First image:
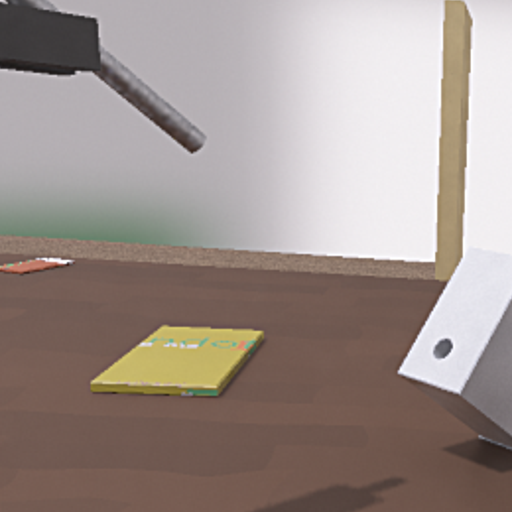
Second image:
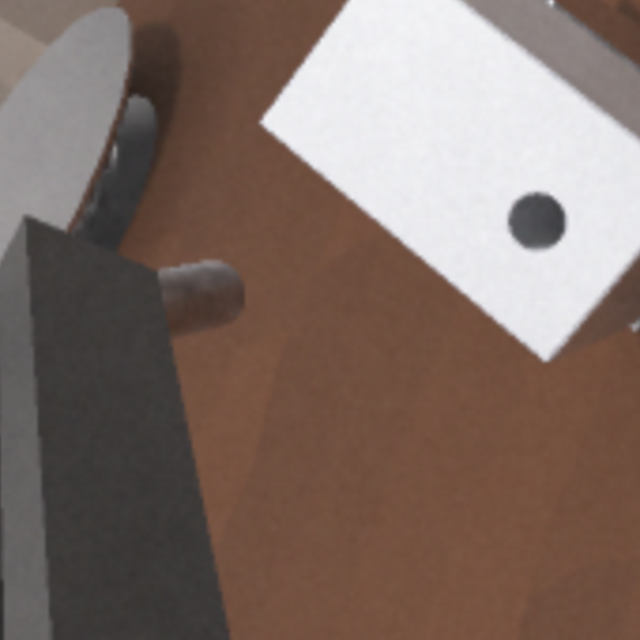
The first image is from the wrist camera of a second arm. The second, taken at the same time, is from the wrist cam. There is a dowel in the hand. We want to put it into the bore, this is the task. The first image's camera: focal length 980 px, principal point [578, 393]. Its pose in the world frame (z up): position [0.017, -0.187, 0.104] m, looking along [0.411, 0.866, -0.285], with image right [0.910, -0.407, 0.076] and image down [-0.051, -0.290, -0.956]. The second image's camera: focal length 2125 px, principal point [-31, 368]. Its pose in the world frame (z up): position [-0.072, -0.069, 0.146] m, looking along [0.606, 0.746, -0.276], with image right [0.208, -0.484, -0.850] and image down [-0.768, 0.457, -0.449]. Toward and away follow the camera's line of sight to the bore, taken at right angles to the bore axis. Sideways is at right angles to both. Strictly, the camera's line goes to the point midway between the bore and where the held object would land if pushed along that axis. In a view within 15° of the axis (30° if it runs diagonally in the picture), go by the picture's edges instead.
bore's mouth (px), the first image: [442, 348]
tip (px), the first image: [197, 143]
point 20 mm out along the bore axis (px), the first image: [399, 312]
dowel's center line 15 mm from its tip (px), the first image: [139, 94]
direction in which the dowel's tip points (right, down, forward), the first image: [0.46, 0.44, 0.77]
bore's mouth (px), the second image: [537, 222]
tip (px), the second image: [214, 294]
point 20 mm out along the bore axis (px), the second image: [485, 232]
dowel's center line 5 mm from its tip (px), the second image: [187, 299]
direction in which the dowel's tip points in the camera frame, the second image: [0.49, -0.11, 0.86]
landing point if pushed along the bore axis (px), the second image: [531, 225]
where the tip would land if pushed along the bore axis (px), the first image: [441, 347]
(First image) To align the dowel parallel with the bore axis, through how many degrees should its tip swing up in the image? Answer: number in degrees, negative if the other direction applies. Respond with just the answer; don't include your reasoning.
0
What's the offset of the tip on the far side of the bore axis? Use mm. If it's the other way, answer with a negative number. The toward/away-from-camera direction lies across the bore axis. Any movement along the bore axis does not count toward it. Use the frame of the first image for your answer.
+1
